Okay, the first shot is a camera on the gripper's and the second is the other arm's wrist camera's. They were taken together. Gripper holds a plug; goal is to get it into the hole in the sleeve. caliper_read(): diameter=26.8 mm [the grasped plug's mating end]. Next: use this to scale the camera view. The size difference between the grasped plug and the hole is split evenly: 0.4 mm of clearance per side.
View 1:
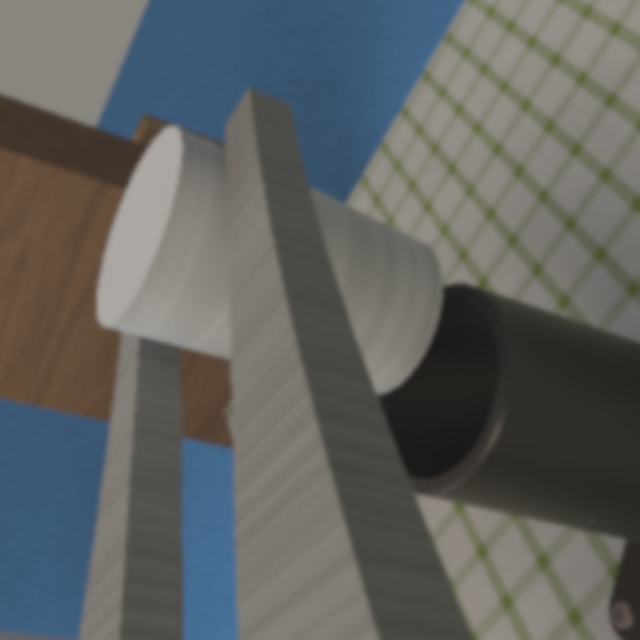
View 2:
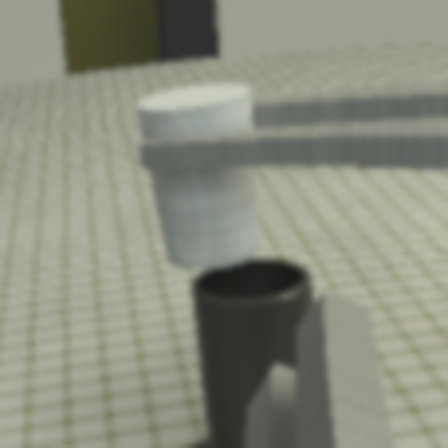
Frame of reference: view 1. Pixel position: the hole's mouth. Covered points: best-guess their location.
x=434, y=385
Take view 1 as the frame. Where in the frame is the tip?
x=391, y=315
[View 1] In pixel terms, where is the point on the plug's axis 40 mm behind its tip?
x=148, y=229
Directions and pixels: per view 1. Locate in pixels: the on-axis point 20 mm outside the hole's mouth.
x=320, y=354
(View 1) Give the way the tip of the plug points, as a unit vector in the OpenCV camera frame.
[0.88, 0.31, 0.37]
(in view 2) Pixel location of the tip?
x=213, y=252
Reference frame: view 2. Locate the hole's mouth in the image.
x=251, y=278
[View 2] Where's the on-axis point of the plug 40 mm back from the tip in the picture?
x=194, y=102
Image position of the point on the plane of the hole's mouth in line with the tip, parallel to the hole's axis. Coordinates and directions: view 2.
x=215, y=277
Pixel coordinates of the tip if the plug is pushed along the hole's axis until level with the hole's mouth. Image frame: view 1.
x=428, y=327
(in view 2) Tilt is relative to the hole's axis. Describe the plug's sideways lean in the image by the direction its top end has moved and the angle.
Left, 2°
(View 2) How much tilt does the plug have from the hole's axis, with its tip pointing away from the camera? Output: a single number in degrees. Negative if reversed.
-1
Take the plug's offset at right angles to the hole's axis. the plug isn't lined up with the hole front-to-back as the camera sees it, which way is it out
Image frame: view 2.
back, away from the camera
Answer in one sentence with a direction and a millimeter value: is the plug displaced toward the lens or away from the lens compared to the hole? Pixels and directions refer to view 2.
It is displaced 3.4 mm away from the lens.
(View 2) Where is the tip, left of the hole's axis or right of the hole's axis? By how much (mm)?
Left, 9.2 mm
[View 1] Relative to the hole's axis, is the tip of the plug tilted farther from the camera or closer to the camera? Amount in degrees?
Closer, 1°
